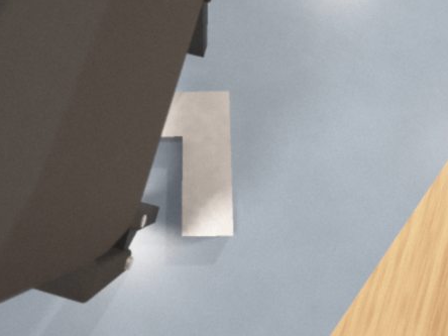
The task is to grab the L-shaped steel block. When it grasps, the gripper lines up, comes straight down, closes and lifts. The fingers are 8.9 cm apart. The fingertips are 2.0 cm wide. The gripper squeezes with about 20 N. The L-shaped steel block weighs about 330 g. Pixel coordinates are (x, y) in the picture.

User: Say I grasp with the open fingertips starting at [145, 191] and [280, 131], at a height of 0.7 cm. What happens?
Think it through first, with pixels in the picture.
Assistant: Way in: clear.
The fingers overlap it by 0.7 cm from their tips.
Width at the pads: 3.5 cm
Once gripped, the pads press on it head-on.
Weight: about 330 g
Center of mass: [194, 149], 1.2 cm horizontally from the middle of where it's gripped
The pads can hold that.
Answer: It's held firmly, and lifts cleanly.
